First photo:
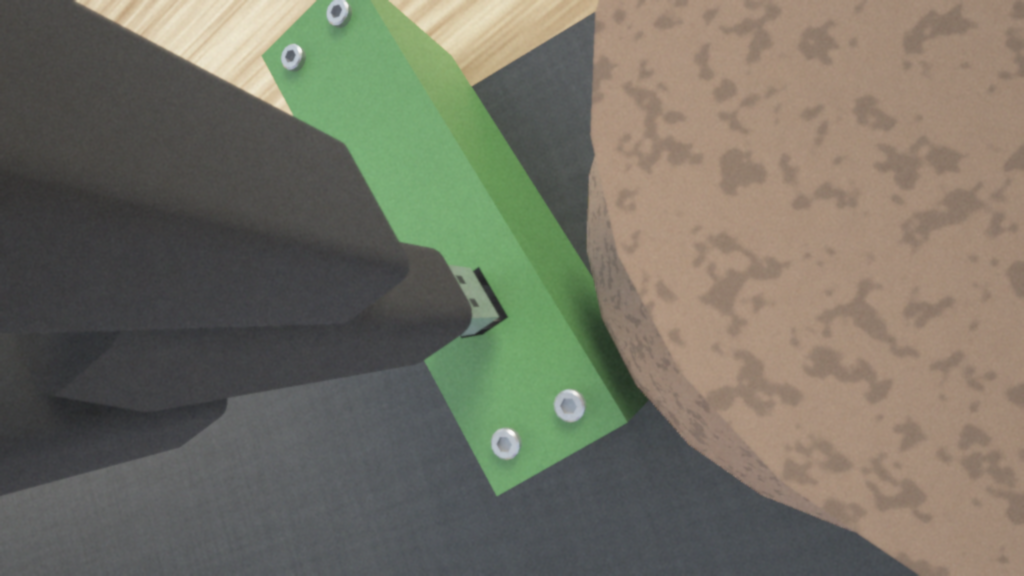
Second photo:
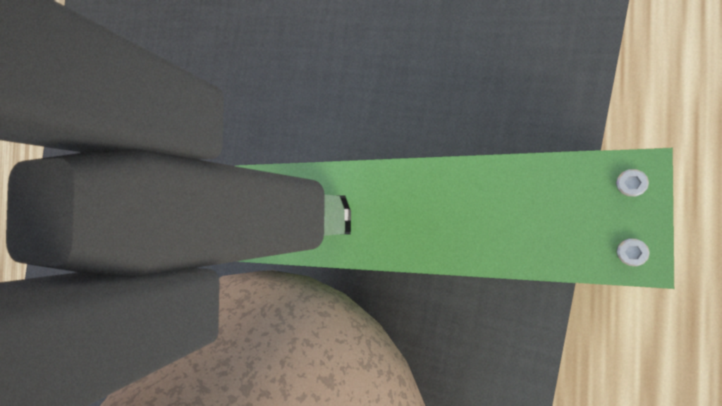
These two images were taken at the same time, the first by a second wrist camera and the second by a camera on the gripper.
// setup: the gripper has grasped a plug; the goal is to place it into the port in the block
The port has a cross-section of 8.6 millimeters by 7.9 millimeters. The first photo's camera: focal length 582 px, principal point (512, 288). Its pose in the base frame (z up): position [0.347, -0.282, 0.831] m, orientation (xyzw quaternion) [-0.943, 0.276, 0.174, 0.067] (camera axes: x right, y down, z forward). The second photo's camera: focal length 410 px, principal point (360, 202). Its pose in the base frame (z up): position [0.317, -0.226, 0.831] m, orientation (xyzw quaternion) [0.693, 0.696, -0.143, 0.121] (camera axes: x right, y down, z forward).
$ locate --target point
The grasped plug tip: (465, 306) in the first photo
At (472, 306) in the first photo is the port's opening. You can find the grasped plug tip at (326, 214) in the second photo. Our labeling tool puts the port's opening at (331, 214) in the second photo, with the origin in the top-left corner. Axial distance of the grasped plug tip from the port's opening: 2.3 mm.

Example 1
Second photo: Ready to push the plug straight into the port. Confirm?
Yes. It's lined up and straight, so slide it straight in.
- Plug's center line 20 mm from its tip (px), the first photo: (383, 306)
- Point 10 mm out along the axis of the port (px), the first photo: (438, 306)
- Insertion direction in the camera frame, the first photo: [0.37, 0.03, 0.93]
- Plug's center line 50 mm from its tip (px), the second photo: (63, 212)
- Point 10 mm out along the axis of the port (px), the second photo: (307, 214)
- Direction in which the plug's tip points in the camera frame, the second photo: [0.37, 0.03, 0.93]
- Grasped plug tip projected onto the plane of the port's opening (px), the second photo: (331, 214)
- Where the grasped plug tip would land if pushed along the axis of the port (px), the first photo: (472, 306)
